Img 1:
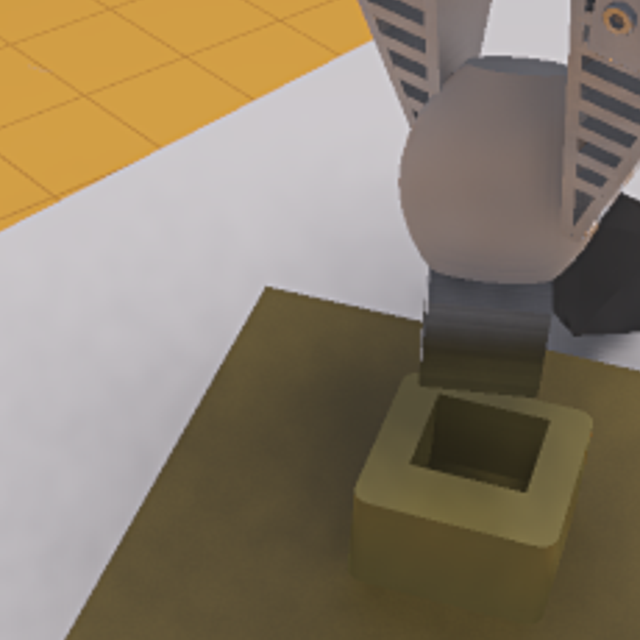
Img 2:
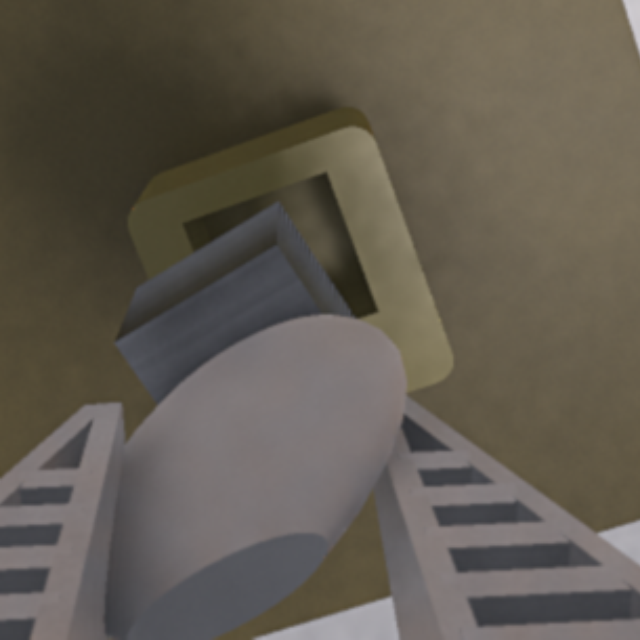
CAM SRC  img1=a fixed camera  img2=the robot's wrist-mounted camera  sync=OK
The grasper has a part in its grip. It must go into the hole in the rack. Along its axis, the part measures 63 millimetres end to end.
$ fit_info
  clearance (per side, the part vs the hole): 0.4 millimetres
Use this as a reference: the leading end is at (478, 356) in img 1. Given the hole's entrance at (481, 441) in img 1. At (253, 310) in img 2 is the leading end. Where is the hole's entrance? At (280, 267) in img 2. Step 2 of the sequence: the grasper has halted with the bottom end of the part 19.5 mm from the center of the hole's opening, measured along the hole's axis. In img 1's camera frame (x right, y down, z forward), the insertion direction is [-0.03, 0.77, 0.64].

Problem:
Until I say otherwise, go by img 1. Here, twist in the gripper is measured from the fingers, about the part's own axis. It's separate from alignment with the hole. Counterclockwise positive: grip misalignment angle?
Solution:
+30.4°

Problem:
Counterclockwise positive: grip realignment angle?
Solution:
-30.4°

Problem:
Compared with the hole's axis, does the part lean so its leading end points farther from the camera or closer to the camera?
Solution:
Farther

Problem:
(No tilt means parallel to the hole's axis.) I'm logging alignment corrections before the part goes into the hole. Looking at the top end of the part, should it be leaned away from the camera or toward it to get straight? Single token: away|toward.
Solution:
away

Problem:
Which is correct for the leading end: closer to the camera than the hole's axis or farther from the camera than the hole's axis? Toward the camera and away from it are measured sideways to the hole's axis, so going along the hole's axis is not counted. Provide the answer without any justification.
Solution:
Farther

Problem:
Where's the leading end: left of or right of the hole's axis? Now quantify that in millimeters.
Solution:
Left, 3 mm

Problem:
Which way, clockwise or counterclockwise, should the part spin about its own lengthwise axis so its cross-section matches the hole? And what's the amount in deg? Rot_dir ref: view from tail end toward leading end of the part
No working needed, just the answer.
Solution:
Clockwise, 12.0°

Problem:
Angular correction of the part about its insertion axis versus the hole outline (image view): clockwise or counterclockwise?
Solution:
clockwise
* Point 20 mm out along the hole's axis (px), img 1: (493, 360)
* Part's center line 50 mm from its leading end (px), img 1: (511, 130)
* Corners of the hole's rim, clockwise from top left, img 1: (438, 393), (550, 420), (526, 493), (409, 464)
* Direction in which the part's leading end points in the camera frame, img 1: [-0.02, 0.75, 0.67]
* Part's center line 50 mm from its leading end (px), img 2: (233, 509)
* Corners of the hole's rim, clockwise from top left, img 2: (182, 223), (326, 171), (379, 312), (236, 360)
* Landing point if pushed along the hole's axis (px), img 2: (259, 268)
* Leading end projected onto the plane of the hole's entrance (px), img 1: (467, 434)

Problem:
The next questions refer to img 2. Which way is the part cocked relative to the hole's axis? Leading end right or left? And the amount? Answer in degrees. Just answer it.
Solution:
Left, 1.0°

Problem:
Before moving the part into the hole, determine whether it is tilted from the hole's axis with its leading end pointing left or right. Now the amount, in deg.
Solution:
Left, 1.0°
